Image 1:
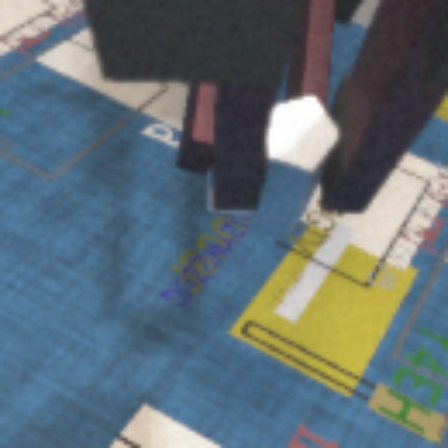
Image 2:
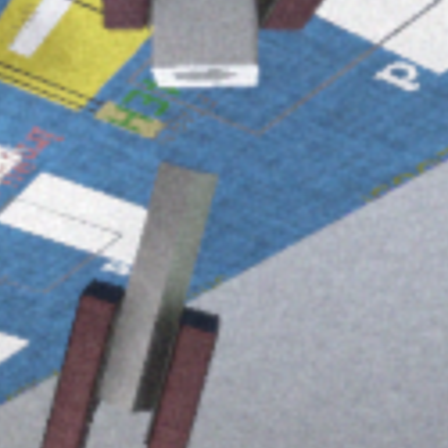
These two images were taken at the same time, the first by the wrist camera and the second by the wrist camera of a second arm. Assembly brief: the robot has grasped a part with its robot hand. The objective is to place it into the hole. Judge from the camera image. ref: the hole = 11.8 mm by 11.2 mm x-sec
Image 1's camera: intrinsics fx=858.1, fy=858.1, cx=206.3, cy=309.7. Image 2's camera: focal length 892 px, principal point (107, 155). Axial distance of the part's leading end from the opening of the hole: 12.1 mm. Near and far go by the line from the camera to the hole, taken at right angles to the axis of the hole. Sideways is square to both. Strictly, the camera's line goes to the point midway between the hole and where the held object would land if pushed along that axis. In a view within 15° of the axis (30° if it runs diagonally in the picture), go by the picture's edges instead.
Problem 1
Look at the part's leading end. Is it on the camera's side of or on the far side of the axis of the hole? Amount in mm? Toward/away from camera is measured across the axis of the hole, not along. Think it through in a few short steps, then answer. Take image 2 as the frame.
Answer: Image 2: tip at (187, 166), hole at (205, 76)
Image 1: tip at (274, 214), hole at (270, 141)
Let g be the gap along the axis, d the offset away from image 2's camera, and s the offset to the right in image 2
s ≈ -3.3 mm
In image 2 it looks 16.5 mm out along the axis: 0.98 g + 0.19 d = 16.5
In image 1 it looks -11.2 mm out along the axis: 0.58 g - 0.7 d + 0.41 s = -11.2
Solving: g = 12.2 mm, d = 24.1 mm
=> 24.1 mm to the far side

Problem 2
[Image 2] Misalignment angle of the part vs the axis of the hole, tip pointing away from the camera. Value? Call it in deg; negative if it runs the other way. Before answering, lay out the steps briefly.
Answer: If it were straight, the part would be seen about 85° from end-on
It's seen about 95° from end-on
Its rear end leans 95 - 85 = 10° away from the camera, so its tip points towards the camera
=> -10

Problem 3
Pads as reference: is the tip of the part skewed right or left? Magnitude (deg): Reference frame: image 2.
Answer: 0°
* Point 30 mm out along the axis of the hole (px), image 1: (325, 66)
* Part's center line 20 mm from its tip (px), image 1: (283, 185)
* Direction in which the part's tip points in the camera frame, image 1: [-0.01, 0.15, 0.99]
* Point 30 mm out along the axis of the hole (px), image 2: (207, 266)
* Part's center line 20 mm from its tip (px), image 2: (160, 269)
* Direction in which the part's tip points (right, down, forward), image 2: [0.25, -0.96, -0.10]
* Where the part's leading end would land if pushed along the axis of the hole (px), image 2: (187, 102)
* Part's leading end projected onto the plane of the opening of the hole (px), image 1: (254, 237)
